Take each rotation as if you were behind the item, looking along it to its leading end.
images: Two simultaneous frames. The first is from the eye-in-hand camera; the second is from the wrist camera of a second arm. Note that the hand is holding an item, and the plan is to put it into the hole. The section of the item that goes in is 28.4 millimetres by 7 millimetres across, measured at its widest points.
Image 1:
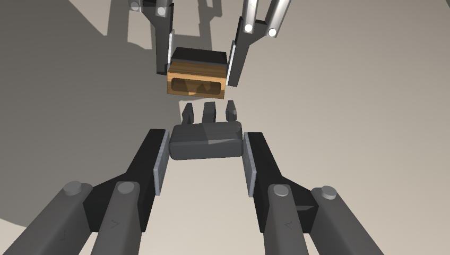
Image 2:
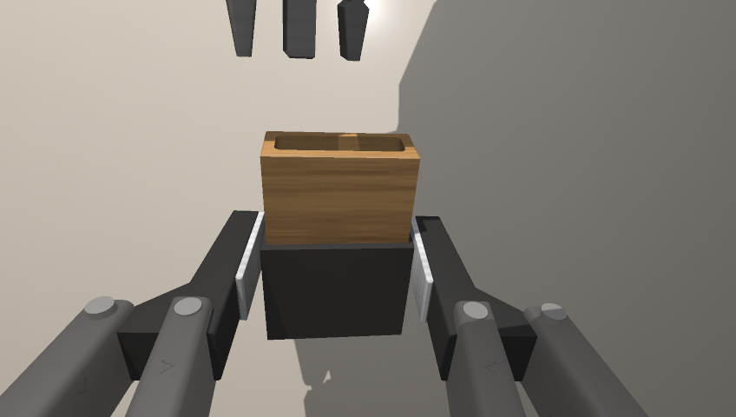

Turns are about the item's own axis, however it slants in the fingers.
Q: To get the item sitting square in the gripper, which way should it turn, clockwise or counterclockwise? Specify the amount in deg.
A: 8° clockwise
